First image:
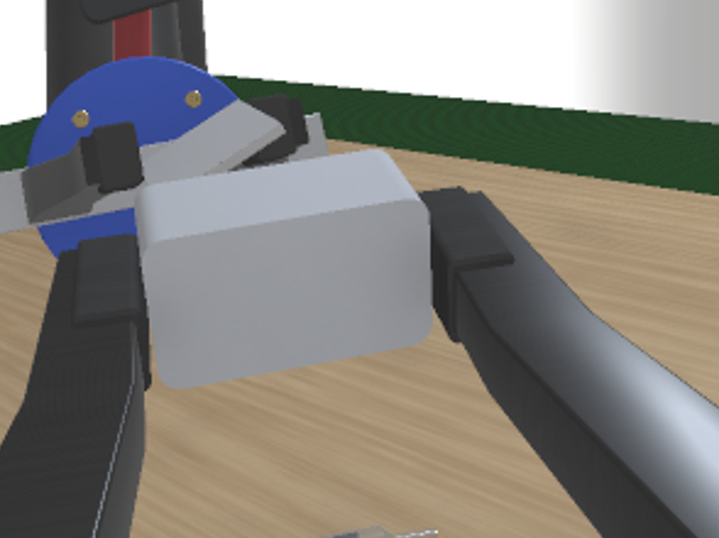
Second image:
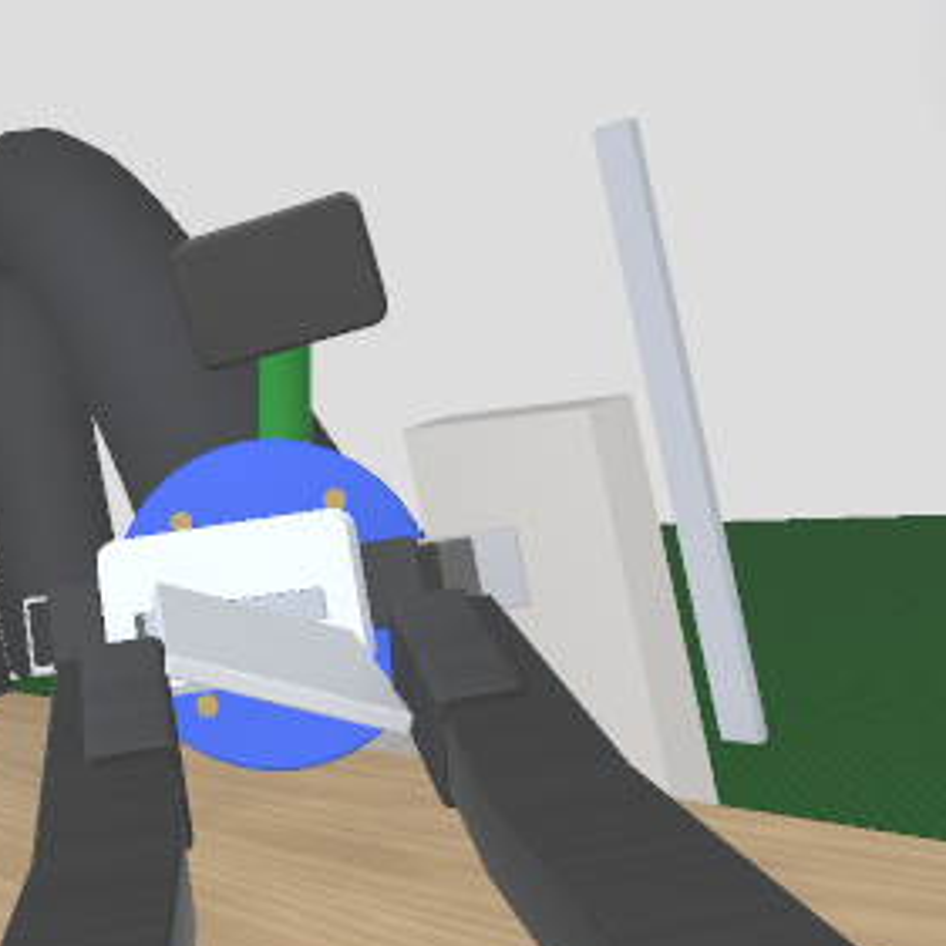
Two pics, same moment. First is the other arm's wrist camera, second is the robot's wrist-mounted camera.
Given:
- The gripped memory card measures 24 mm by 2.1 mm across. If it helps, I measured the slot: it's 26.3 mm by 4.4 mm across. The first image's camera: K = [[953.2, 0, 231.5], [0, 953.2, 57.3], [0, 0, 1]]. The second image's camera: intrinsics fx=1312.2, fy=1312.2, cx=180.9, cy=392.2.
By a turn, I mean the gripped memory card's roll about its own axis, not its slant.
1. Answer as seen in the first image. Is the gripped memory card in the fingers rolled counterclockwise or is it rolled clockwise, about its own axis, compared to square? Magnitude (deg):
23° counterclockwise

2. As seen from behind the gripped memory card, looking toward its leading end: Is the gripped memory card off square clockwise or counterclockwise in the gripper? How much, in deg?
23° clockwise

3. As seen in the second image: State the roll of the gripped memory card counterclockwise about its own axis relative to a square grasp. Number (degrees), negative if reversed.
-23

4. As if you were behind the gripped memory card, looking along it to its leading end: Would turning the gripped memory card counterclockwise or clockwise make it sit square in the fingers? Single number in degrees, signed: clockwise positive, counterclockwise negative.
-23

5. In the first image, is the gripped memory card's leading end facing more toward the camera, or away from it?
toward
